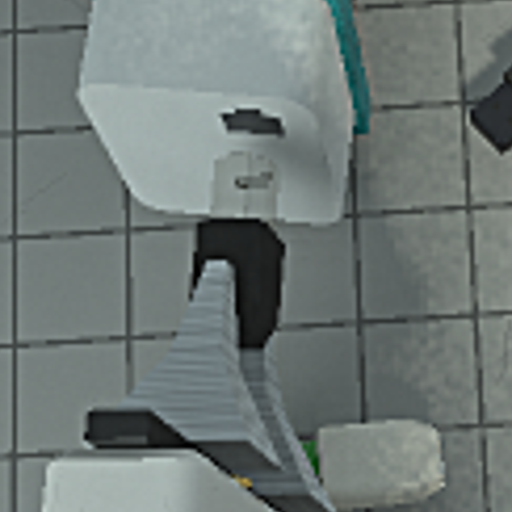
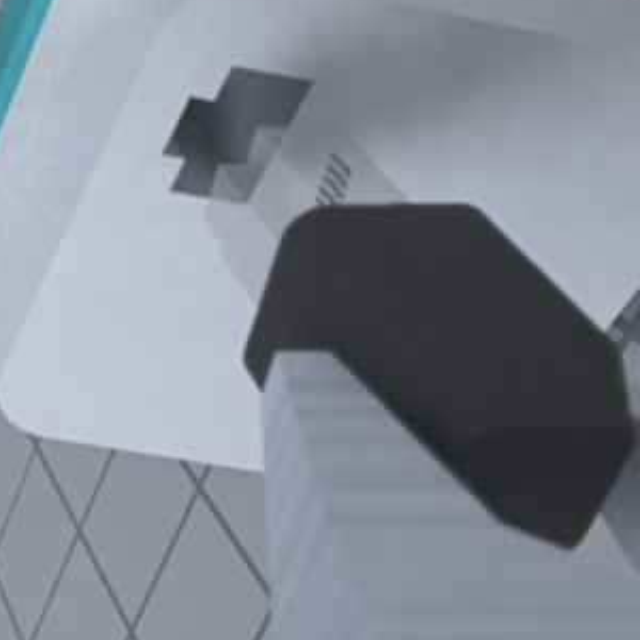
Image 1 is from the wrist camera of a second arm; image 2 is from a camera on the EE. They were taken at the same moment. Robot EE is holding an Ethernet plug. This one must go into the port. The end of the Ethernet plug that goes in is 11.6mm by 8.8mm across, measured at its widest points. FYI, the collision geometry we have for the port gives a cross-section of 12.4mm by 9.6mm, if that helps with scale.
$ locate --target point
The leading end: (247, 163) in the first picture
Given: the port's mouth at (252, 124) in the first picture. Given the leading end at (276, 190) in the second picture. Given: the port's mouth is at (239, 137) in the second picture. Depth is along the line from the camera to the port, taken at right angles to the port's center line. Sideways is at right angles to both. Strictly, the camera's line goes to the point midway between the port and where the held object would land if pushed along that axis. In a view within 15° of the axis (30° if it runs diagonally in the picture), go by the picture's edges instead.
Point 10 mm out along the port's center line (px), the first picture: (246, 168)
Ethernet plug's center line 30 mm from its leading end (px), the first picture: (235, 303)
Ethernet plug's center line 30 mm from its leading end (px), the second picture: (458, 415)
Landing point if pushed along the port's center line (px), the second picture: (241, 137)
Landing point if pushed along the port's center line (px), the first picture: (253, 124)
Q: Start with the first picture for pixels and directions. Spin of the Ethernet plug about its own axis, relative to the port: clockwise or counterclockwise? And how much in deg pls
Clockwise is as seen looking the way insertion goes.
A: Counterclockwise, 10.5°
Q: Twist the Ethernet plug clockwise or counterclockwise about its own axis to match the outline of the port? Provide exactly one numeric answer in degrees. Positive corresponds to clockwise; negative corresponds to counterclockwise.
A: +10.5
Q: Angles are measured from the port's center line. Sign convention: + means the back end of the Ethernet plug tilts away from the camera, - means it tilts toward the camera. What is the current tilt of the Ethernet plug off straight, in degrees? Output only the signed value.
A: +1.7
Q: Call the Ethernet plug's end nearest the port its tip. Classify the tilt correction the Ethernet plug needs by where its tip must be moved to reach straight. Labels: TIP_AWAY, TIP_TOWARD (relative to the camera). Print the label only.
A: TIP_AWAY
